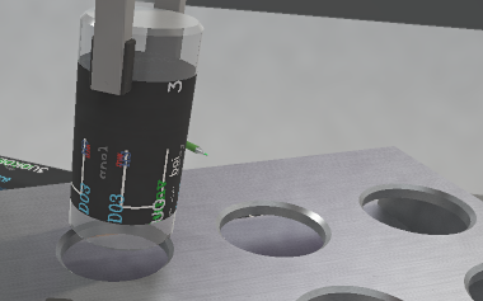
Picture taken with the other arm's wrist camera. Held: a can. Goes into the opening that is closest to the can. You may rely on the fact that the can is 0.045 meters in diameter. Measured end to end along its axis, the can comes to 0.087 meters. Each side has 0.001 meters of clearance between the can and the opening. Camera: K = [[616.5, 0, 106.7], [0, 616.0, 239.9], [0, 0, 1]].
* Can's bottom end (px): (120, 226)
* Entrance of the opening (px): (114, 247)
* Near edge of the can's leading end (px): (121, 250)
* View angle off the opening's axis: 58°
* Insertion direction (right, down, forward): [0.02, 0.85, 0.52]
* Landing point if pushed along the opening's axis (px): (120, 241)
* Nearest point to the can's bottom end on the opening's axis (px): (114, 232)
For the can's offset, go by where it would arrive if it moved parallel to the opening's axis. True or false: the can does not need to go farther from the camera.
True
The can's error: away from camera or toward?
Away from the camera.
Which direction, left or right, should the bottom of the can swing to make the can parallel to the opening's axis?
Right
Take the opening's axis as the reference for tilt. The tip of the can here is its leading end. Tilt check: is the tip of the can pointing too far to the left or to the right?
left
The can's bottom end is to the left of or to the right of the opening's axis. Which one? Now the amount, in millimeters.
Right, 3 mm
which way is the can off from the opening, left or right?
right
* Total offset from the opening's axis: 6 mm
